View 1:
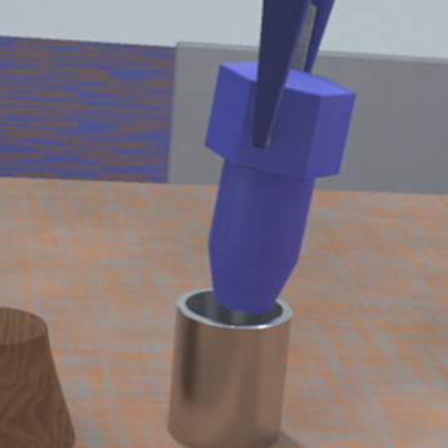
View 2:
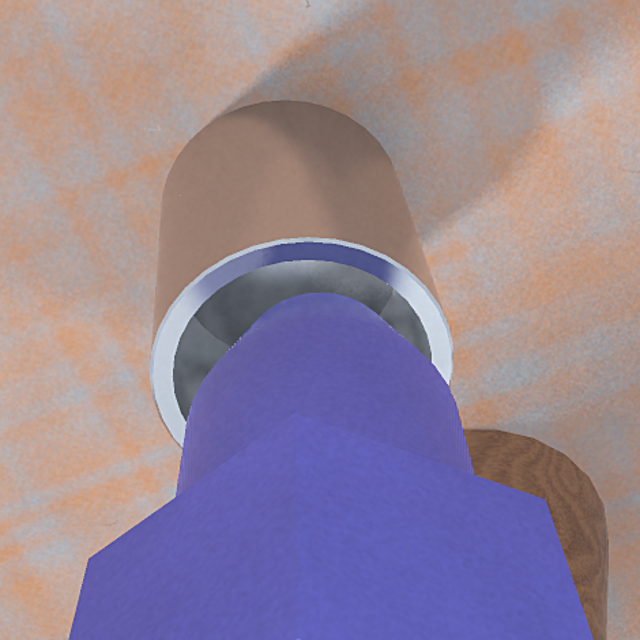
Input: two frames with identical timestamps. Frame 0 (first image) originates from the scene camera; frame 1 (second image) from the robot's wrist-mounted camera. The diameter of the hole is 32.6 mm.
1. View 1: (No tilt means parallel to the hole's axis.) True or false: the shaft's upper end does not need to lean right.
true
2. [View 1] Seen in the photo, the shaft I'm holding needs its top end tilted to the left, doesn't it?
Yes
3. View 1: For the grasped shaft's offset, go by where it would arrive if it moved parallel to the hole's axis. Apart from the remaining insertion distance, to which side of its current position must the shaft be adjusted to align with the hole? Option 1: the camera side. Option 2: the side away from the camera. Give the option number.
2
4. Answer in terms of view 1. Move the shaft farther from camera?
Yes
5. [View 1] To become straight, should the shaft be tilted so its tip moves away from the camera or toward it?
It should be tilted so its tip moves away from the camera.
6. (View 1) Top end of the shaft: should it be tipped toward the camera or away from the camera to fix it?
toward
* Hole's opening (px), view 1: [234, 306]
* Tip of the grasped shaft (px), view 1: [242, 302]
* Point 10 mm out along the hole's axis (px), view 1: [236, 278]
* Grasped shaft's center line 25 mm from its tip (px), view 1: [257, 230]
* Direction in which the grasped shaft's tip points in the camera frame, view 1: [-0.22, 0.93, 0.30]
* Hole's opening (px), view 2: [303, 374]
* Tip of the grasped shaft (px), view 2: [319, 364]
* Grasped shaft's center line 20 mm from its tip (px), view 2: [323, 452]
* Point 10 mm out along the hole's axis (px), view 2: [309, 422]
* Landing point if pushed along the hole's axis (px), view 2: [317, 354]
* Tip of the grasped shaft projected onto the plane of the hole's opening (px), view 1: [241, 309]
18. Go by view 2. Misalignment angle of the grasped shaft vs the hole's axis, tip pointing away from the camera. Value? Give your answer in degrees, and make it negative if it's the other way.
6
